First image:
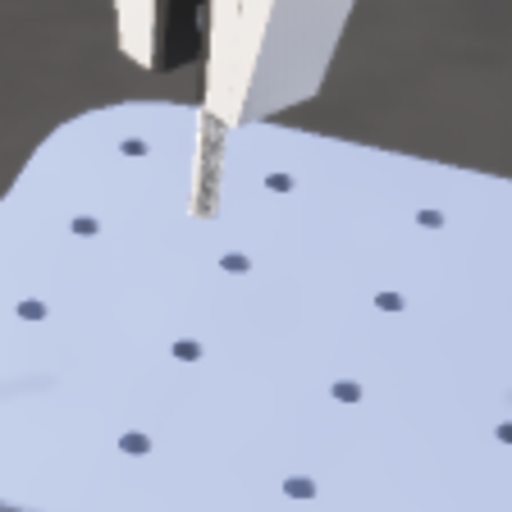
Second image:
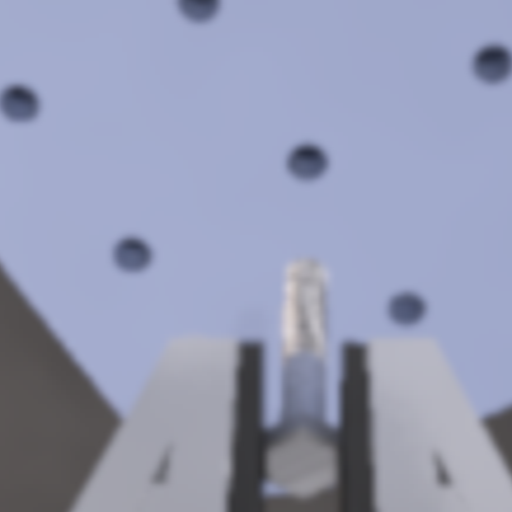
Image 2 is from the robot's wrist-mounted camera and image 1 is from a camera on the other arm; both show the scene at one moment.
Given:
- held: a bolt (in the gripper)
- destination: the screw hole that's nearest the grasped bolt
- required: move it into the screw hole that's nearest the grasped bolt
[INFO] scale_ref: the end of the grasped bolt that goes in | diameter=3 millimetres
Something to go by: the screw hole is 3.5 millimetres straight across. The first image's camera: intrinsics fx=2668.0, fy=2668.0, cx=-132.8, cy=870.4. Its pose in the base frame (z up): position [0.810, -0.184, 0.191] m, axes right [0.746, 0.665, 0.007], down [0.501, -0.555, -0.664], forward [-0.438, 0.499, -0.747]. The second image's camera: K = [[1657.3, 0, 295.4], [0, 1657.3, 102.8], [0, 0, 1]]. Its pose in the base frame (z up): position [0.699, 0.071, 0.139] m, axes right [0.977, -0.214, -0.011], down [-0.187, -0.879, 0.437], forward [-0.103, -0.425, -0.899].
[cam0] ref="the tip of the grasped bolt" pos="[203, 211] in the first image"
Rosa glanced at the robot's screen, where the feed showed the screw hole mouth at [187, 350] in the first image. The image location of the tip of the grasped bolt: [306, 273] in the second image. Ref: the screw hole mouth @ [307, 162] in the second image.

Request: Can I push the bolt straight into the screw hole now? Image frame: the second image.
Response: Yes. It's lined up and straight, so push it straight in.
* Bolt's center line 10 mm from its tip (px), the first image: [213, 124]
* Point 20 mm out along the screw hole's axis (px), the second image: [306, 293]
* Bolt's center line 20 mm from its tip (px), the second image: [302, 442]
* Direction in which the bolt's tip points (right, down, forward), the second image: [0.02, -0.44, 0.90]
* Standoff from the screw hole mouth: 17.1 mm
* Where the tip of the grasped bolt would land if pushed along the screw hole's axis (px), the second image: [307, 163]
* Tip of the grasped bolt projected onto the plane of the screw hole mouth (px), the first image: [187, 350]
